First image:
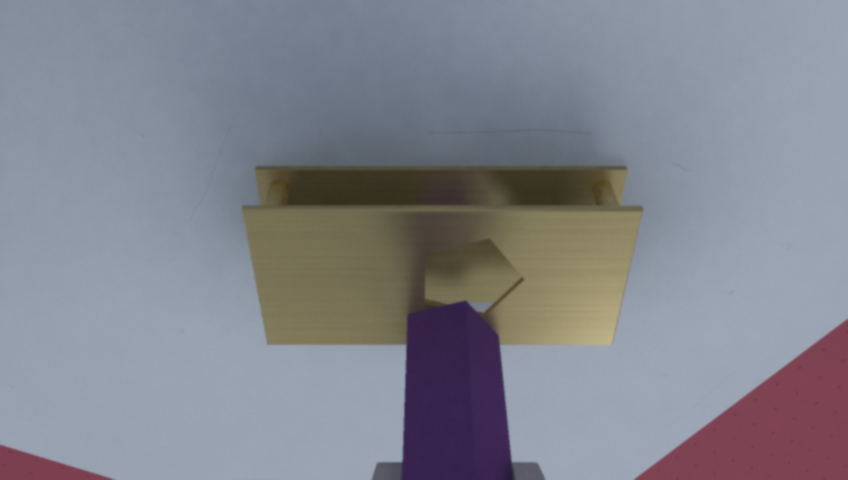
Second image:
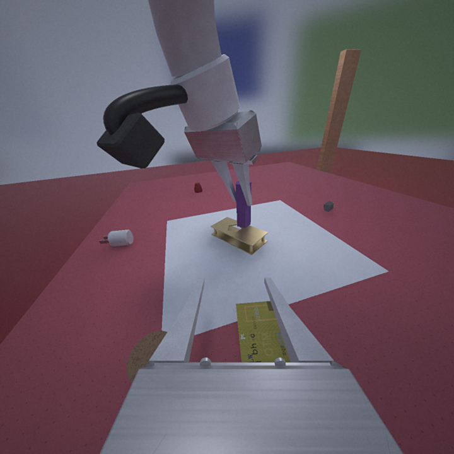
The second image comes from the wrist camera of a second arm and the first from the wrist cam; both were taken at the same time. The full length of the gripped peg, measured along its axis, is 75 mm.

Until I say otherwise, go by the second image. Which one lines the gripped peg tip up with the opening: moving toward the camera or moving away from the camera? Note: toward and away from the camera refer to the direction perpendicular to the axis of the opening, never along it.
Toward
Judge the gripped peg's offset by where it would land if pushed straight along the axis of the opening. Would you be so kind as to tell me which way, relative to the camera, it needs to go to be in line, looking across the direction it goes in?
Toward the camera
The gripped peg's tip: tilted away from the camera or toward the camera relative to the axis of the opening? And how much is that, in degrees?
0.2° away
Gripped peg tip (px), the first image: (448, 335)
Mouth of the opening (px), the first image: (469, 279)
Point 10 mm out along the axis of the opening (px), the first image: (471, 307)
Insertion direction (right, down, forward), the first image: [0.00, -0.62, 0.79]
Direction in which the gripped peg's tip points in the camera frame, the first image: [0.01, -0.62, 0.79]
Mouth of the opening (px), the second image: (234, 228)
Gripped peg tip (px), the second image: (243, 224)
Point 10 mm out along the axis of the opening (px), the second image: (234, 223)
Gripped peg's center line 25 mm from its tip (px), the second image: (243, 211)
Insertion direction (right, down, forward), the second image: [0.07, 0.85, 0.52]
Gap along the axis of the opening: 0.2 mm
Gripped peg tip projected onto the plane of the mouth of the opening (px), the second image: (243, 224)
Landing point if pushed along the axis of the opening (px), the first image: (448, 334)
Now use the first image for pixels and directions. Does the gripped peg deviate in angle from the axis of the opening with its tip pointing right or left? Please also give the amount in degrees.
0.4° right
